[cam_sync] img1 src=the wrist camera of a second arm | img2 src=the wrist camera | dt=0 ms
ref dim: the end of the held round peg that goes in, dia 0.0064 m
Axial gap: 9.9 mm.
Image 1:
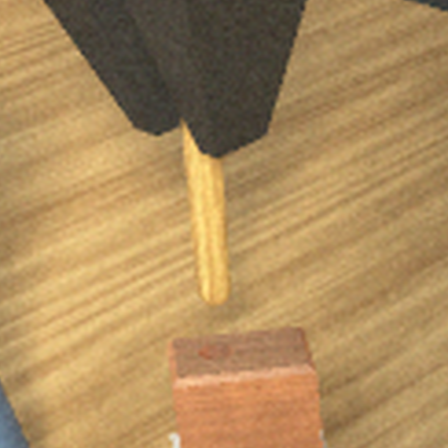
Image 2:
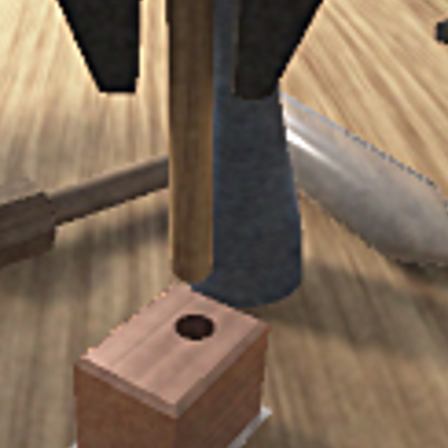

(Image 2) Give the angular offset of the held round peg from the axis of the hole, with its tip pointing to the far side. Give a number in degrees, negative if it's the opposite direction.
0.8

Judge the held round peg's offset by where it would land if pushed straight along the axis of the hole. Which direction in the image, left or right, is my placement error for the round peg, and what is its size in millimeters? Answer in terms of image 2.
Left, 1 mm

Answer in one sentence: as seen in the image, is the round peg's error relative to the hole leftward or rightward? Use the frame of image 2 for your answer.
Its error is leftward.

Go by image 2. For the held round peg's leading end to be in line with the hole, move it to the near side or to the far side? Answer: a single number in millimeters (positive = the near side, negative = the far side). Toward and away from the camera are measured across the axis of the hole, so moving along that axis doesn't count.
-1

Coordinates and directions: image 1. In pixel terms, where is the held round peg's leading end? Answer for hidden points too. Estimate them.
(215, 303)

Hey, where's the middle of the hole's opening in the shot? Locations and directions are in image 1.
(215, 351)

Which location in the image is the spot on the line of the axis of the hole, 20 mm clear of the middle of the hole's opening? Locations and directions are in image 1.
(203, 251)

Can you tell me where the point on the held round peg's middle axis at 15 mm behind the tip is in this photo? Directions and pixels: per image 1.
(208, 226)

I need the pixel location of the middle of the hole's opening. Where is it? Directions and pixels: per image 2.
(195, 327)

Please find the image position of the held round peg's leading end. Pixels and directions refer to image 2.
(191, 279)

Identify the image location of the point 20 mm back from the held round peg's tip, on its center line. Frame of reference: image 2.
(190, 166)

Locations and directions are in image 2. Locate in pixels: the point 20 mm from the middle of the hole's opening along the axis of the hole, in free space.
(200, 222)

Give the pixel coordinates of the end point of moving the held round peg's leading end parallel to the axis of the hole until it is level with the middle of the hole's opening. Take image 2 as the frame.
(188, 328)

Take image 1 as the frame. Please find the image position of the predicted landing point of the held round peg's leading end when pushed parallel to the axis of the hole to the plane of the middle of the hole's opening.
(220, 352)

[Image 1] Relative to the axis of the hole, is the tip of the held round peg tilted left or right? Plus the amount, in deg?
1.9° left
